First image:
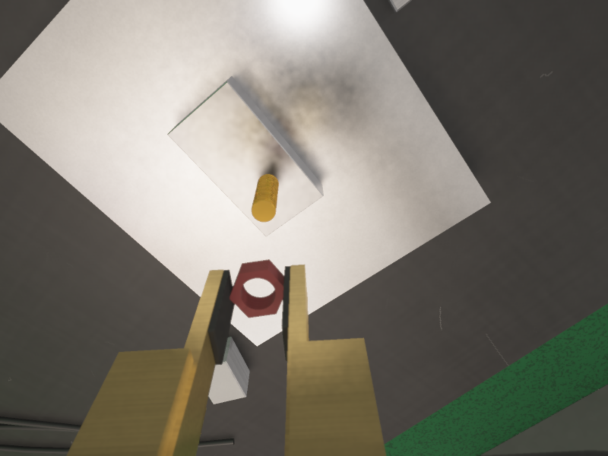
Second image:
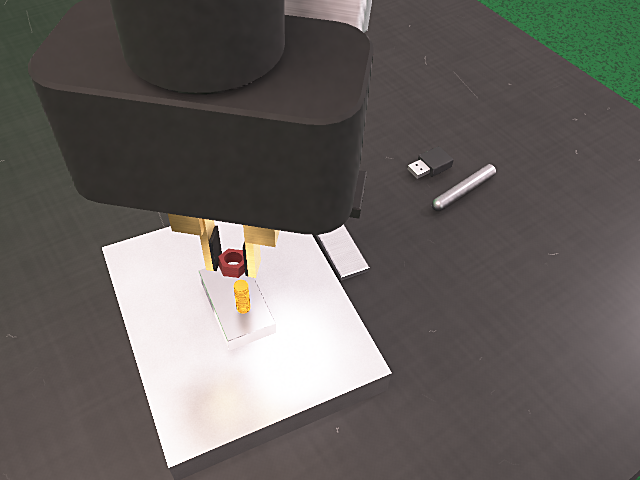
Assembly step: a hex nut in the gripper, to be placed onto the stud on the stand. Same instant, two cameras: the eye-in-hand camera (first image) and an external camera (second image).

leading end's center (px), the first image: [260, 282]
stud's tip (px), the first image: [263, 211]
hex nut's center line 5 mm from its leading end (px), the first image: [258, 291]
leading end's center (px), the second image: [233, 268]
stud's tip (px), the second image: [240, 285]
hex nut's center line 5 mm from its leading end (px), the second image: [233, 260]
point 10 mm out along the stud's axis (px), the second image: [239, 274]
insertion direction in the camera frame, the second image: [-0.03, 0.62, 0.78]
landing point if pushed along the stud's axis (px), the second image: [237, 297]
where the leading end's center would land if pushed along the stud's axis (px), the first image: [266, 233]
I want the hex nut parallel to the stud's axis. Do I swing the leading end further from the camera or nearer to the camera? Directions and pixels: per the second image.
further
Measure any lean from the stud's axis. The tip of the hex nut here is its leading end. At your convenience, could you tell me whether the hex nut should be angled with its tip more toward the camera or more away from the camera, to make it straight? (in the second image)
Away
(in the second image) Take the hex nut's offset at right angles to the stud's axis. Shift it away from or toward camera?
Away
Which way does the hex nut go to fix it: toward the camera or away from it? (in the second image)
Away from the camera, 7.5 mm.
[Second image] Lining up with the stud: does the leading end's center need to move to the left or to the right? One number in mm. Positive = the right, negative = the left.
2.6
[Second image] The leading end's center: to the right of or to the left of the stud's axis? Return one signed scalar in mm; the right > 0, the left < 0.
-2.6
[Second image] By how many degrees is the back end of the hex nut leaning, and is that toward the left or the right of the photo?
5°, toward the right.
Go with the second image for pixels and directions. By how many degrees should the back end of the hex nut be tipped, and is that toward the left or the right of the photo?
5°, toward the left.
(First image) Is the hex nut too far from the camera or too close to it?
Too far from the camera, by 7.7 mm.
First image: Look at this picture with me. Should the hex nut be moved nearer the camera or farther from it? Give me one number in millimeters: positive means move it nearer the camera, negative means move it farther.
+7.7 mm
